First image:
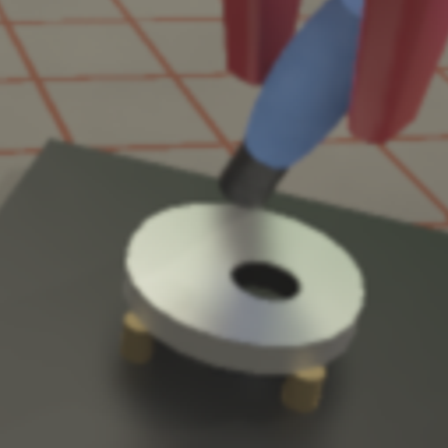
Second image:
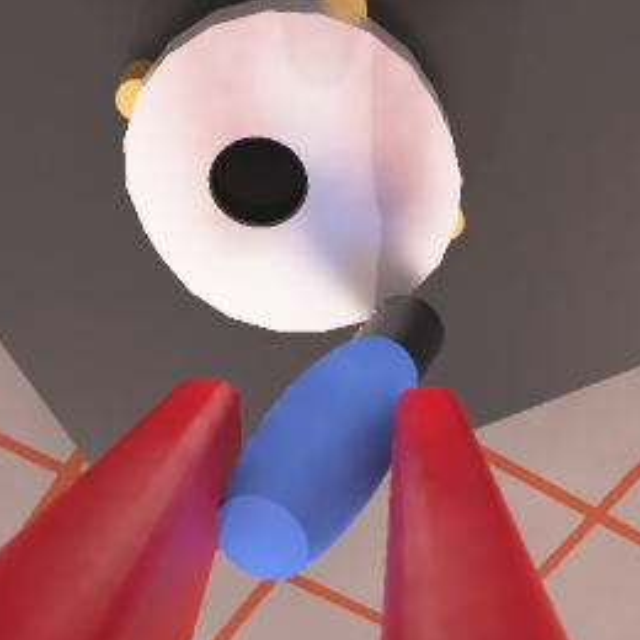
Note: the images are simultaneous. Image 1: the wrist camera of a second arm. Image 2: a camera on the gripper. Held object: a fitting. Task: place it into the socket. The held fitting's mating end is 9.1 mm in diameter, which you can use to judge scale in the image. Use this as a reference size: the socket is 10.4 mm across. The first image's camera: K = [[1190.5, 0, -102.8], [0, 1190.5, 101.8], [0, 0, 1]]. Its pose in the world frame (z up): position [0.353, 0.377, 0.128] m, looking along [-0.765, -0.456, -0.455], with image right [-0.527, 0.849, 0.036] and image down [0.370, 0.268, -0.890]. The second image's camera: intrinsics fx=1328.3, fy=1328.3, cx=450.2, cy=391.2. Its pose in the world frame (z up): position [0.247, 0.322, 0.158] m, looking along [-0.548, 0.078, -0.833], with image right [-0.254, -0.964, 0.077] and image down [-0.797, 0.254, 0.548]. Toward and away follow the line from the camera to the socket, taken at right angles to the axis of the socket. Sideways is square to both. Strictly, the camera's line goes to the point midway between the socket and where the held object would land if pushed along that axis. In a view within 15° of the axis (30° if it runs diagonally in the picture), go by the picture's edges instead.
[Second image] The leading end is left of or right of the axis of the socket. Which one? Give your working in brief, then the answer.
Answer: Leading end at (409, 328), socket at (258, 183)
Gap along the axis ≈ 1.7 mm
Pushed straight in, it lands at (408, 321)
Its miss has a component of 148.0 px right
Scale that way ≈ 8.64 px/mm
Offset = 148.0 / 8.64 = 17.1 mm
Answer: right
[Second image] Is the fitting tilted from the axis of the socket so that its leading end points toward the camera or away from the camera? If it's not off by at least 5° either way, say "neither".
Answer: neither
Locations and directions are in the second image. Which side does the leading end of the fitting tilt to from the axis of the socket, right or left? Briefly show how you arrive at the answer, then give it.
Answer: Leading end at (409, 328)
30 mm back along its center line: (316, 459)
If it were straight, that would be at (424, 479)
The difference has a component of 107.5 px left
At about 9.96 px/mm, that's 107.5 / 9.96 = 10.8 mm
Its back end leans asin(10.8 / 30) = 21° that way, so its leading end points right
Answer: right
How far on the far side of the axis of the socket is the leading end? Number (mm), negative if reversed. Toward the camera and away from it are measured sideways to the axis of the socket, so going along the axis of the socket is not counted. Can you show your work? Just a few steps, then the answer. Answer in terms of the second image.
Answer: The second image: leading end at (409, 328), socket at (258, 183)
The first image: leading end at (241, 190), socket at (265, 280)
Let g be the gap along the axis, d the offset away from the second image's camera, and s the offset to the right in the second image
s ≈ 17.1 mm
In the second image it looks 14.8 mm out along the axis: 0.42 g + 0.9 d - 0.12 s = 14.8
In the first image it looks 14.3 mm out along the axis: 0.84 g + 0.49 d + 0.25 s = 14.3
Solving: g = 1.4 mm, d = 18.1 mm
Answer: 18.1
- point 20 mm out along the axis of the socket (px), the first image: (289, 170)
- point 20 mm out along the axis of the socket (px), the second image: (249, 267)
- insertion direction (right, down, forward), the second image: [-0.08, -0.55, 0.83]
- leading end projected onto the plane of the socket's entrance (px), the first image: (239, 198)
